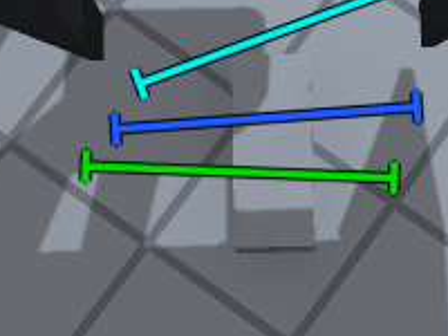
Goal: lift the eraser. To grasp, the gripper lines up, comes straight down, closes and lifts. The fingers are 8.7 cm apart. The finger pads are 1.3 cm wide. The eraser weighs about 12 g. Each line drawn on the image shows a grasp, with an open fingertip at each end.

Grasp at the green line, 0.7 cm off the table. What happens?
It's held firmly, and lifts cleanly.
